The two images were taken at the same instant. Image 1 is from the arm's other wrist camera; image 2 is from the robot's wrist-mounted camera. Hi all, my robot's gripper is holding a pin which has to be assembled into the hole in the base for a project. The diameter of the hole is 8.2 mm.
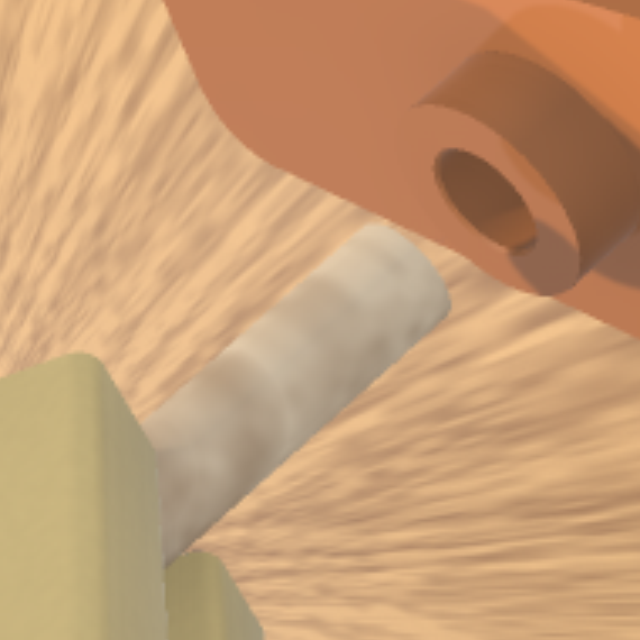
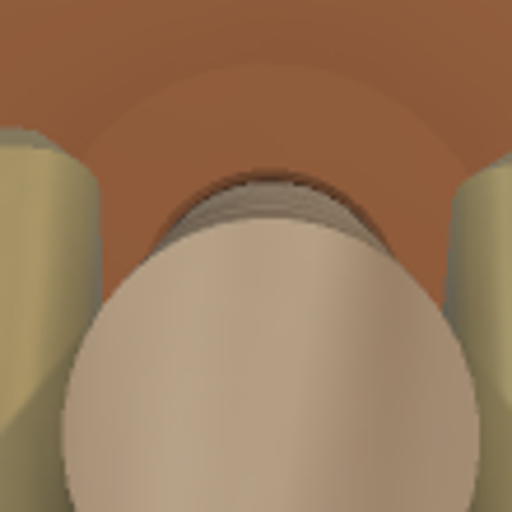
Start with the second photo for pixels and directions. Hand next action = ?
It's lined up and straight, so slide it straight in.
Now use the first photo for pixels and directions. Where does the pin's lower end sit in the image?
(404, 271)
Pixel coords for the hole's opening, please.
(484, 202)
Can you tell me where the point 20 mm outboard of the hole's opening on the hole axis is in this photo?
(257, 404)
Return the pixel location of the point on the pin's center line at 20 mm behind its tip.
(175, 475)
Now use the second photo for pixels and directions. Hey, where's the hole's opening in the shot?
(270, 308)
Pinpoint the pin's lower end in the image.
(270, 315)
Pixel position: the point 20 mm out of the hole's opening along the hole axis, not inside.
(269, 345)
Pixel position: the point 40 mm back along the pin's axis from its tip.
(270, 423)
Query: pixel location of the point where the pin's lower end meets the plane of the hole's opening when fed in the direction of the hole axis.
(270, 304)
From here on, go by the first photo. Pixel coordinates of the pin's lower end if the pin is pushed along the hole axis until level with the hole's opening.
(482, 202)
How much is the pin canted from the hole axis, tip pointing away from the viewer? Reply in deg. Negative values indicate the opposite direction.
0.0
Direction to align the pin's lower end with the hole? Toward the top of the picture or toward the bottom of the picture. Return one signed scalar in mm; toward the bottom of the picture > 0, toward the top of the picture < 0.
0
